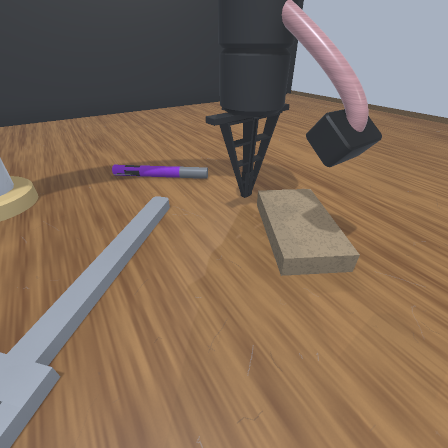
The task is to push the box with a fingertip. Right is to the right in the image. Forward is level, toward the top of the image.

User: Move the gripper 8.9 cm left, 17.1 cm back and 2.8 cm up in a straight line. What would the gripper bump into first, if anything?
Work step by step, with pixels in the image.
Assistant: Path of the gripper's tip: (246, 195) to (122, 294)
Height above the table: 1.1 cm to 3.9 cm
Nothing is in the way.
Answer: Nothing
